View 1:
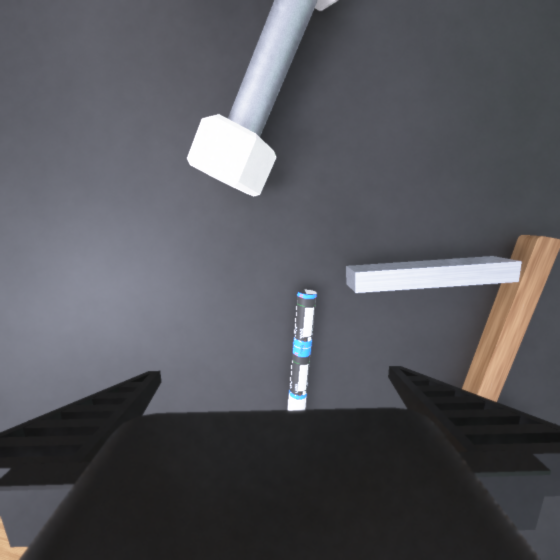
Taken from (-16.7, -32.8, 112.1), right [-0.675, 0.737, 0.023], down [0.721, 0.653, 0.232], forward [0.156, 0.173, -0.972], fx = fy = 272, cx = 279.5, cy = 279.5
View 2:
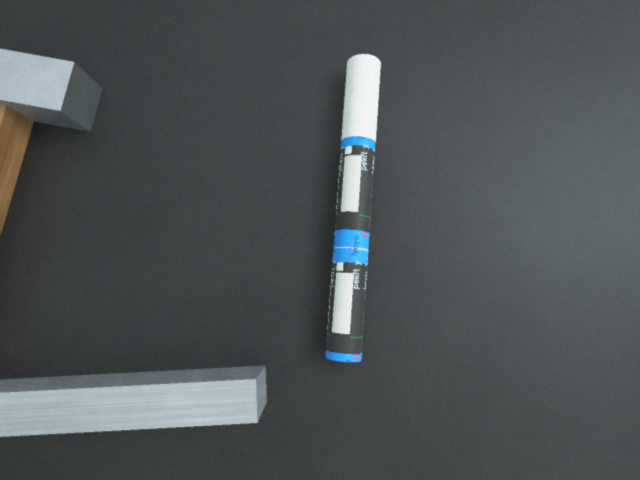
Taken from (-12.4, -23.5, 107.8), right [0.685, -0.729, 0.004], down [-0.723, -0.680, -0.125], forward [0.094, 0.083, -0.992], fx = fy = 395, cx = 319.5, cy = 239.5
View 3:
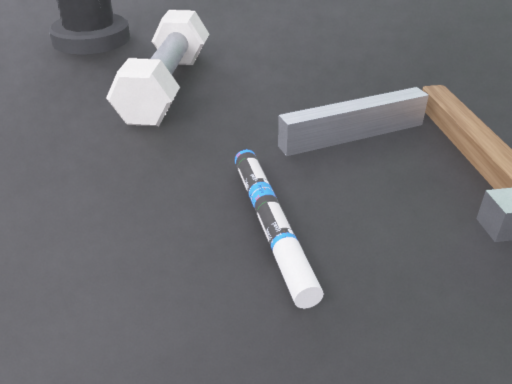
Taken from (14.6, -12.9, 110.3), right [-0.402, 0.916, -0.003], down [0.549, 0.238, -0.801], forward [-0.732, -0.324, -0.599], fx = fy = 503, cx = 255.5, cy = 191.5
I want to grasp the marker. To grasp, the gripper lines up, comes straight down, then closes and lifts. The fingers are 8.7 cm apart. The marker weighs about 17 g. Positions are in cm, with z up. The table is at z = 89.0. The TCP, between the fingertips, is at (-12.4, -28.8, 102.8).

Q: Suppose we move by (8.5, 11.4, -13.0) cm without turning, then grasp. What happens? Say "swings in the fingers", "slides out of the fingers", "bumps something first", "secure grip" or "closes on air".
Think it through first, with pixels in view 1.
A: Open fingertips: (257, 427) and (347, 425)
Their height above the table: 0.9 cm
Way in: clear.
The fingers overlap it by 0.8 cm from their tips.
Width at the pads: 1.5 cm
Once gripped, the pads press on it about 5° from head-on.
Weight: about 17 g
Center of mass: (300, 366), 6.5 cm horizontally from the middle of where it's gripped
The pads can hold that.
Answer: secure grip
